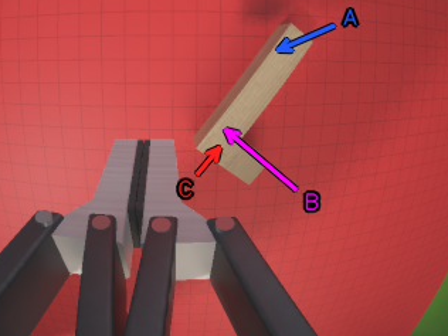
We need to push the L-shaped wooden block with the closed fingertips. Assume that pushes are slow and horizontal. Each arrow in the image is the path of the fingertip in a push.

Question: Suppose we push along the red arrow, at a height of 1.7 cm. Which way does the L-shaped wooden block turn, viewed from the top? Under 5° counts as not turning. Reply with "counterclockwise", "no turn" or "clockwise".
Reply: no turn
